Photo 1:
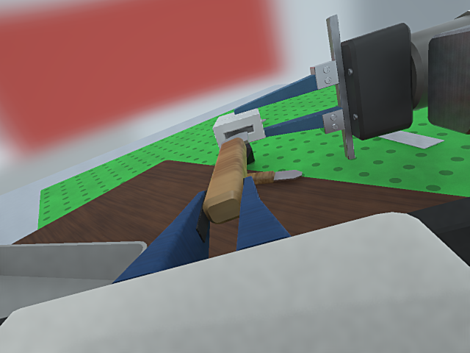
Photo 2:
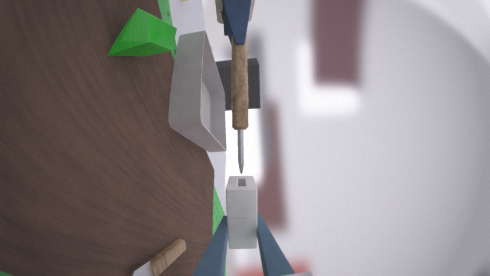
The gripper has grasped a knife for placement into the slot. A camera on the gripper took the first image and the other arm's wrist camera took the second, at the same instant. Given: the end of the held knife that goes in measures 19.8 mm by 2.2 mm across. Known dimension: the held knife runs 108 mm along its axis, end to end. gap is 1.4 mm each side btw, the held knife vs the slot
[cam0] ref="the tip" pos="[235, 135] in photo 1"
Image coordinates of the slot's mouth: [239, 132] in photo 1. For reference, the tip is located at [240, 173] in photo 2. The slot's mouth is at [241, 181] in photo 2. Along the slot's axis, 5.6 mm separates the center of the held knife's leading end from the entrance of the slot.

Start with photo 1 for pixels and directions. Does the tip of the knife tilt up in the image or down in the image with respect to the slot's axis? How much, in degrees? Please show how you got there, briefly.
Tip at [235, 135]
50 mm back along its center line: [232, 157]
If it were straight, that would be at [232, 157]
The difference has a component of 0.0 px up in the image
At about 1.7 px/mm, that's 0.0 / 1.7 = 0.0 mm
Its rear end leans asin(0.0 / 50) = 0° that way
=> 0°
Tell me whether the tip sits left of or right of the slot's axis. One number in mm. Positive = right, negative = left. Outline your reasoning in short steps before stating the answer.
Tip at [235, 135], slot at [239, 132]
Gap along the axis ≈ 5.6 mm
Pushed straight in, it lands at [235, 133]
Its miss has a component of 3.5 px left
Scale that way ≈ 1.3 px/mm
Offset = 3.5 / 1.3 = 2.7 mm
=> -2.7
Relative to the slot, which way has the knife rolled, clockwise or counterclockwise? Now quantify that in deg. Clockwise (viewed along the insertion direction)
Counterclockwise, 7°
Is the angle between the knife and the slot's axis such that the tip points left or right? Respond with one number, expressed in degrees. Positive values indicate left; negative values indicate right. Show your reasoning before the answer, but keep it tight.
Tip at [235, 135]
50 mm back along its center line: [232, 157]
If it were straight, that would be at [232, 157]
The difference has a component of 0.0 px right
At about 1.78 px/mm, that's 0.0 / 1.78 = 0.0 mm
Its rear end leans asin(0.0 / 50) = 0° that way
=> 0
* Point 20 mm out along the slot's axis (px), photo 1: [238, 139]
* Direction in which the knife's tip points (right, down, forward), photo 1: [0.03, -0.39, 0.92]
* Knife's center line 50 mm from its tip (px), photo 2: [239, 103]
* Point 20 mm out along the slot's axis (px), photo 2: [240, 153]
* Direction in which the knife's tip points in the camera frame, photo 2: [0.02, 1.00, 0.02]
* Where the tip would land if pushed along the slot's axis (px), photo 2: [241, 180]
